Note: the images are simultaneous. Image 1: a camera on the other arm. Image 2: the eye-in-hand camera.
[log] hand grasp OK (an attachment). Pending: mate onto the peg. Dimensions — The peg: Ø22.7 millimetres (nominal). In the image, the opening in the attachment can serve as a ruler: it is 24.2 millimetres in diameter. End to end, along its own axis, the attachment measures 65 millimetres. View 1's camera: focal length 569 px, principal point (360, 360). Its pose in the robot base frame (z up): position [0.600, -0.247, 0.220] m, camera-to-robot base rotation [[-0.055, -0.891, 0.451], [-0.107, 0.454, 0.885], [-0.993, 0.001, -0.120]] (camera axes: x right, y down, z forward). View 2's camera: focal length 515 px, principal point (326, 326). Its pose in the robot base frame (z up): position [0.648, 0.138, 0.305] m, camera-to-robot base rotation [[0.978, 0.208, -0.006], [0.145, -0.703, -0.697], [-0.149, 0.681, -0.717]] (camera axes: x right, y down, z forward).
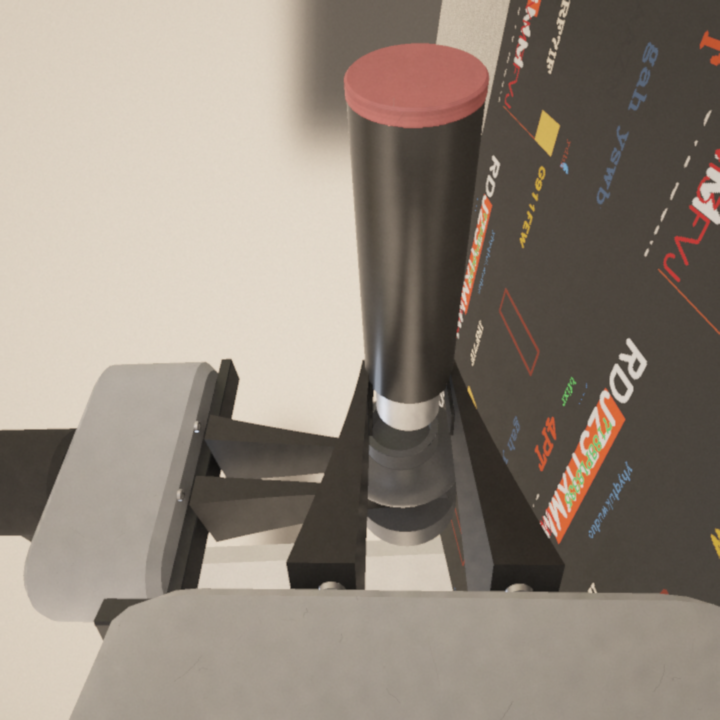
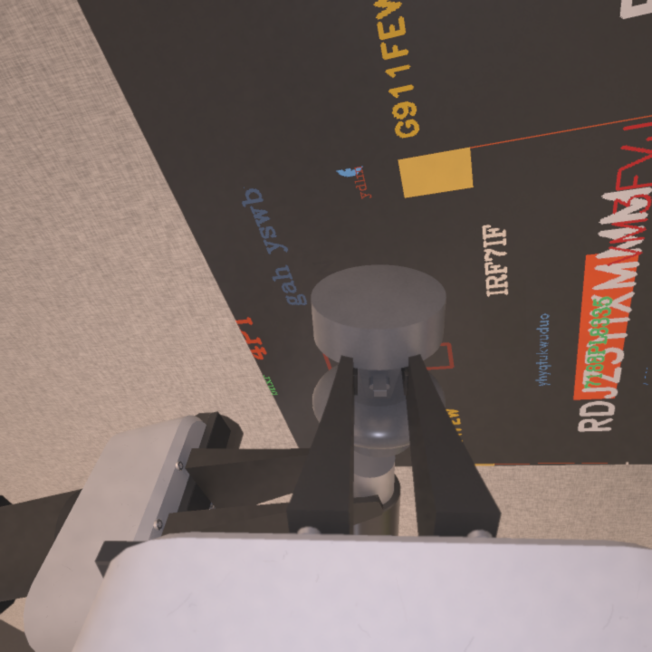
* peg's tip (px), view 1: (407, 403)
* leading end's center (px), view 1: (399, 423)
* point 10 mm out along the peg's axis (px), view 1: (407, 419)
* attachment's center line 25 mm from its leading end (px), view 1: (402, 456)
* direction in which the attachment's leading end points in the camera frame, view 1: [-0.10, -0.64, -0.76]
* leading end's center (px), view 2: (378, 431)
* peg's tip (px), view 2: (369, 457)
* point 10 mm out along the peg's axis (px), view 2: (369, 441)
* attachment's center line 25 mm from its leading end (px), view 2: (378, 384)
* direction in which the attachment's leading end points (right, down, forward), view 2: [0.06, 0.85, 0.53]
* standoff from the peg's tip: 19.1 mm
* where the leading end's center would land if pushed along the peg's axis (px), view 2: (377, 462)
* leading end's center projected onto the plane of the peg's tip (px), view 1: (400, 395)

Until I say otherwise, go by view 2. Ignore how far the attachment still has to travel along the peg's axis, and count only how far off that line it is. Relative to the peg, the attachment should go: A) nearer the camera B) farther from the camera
B

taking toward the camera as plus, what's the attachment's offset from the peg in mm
+2.6 mm

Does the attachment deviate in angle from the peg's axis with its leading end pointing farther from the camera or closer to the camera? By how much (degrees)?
3° closer

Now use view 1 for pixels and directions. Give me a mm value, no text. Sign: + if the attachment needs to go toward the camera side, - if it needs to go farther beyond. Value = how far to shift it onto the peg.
3.6
